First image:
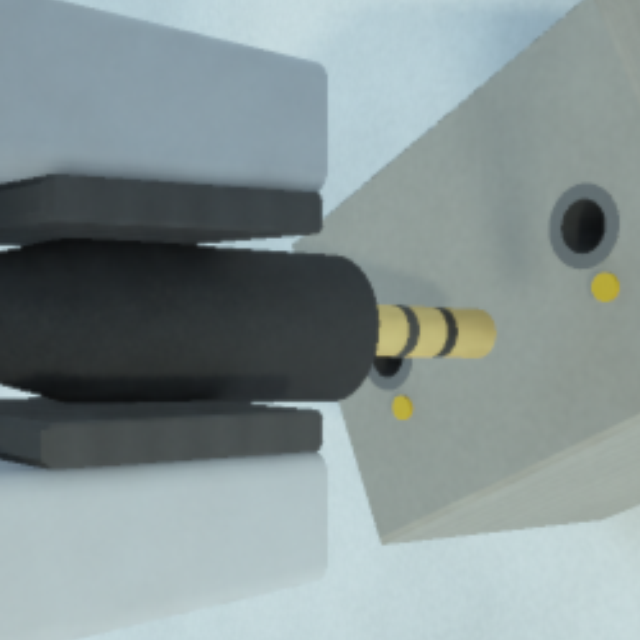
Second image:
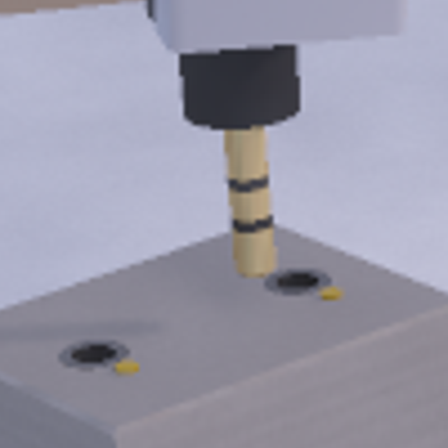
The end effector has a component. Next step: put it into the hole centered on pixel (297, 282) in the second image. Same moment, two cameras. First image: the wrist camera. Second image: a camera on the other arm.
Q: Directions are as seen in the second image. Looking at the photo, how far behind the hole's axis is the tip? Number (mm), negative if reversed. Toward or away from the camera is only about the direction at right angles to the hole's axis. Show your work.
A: The second image: tip at [255, 273], hole at [297, 282]
The first image: tip at [482, 333], hole at [583, 226]
Let g be the gap along the axis, d the offset away from the second image's camera, and s the offset to the right in the second image
s ≈ -3.5 mm
In the second image it looks 0.9 mm out along the axis: 0.93 g + 0.37 d = 0.9
In the first image it looks 8.0 mm across the axis (down is positive): -1.0 d + 0.09 s = 8.0
Solving: g = 4.3 mm, d = -8.3 mm
So: -8.3
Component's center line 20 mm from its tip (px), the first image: [256, 326]
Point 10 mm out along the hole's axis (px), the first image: [479, 220]
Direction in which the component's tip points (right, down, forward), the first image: [0.87, 0.03, 0.50]
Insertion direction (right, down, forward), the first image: [0.87, 0.00, 0.50]
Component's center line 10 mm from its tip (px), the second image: [246, 158]
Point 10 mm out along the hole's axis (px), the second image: [290, 172]
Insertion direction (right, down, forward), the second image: [0.05, 0.84, 0.55]
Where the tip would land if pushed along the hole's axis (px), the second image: [259, 321]
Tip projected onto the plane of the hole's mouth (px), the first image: [525, 333]
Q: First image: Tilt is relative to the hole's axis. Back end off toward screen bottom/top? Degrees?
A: Toward screen top, 2°
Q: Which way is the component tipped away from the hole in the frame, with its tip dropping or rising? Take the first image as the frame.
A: dropping
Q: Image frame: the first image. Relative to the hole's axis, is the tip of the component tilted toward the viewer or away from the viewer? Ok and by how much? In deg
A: 0 degrees
